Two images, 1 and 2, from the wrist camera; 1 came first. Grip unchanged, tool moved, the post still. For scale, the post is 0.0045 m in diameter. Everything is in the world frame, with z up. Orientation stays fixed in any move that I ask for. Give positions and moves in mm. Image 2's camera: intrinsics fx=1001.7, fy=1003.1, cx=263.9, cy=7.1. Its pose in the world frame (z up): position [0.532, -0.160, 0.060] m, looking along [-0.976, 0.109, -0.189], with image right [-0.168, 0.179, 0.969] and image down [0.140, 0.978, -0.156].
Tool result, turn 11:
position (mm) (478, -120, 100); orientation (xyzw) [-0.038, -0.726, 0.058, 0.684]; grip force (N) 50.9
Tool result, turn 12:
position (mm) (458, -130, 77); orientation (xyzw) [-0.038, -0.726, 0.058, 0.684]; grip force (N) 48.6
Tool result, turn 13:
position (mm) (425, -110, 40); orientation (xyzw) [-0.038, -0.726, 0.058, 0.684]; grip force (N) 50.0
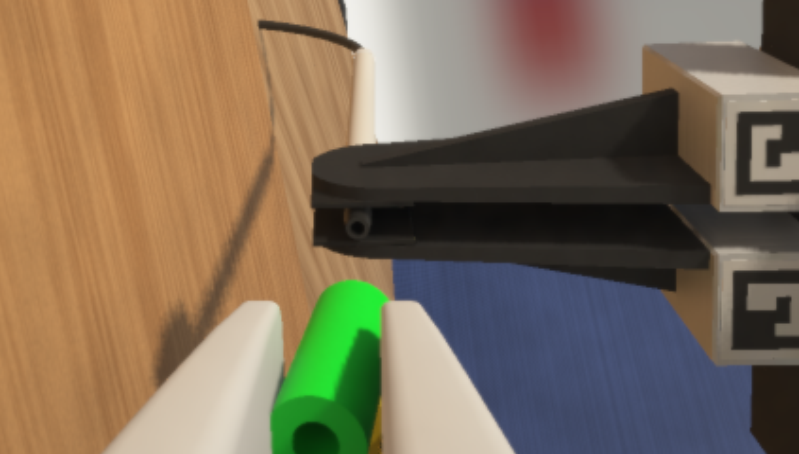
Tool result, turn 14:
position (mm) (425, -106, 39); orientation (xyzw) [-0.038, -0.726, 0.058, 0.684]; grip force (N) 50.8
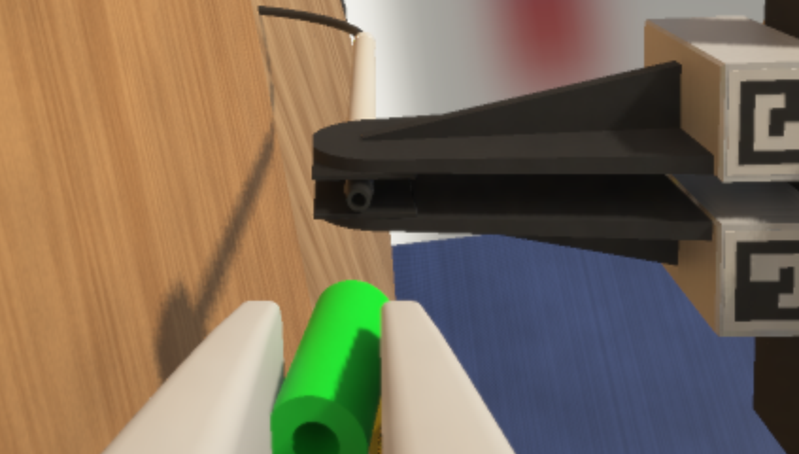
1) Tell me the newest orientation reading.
[-0.038, -0.726, 0.058, 0.684]
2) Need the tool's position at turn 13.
(425, -110, 40)
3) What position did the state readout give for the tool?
(425, -106, 39)
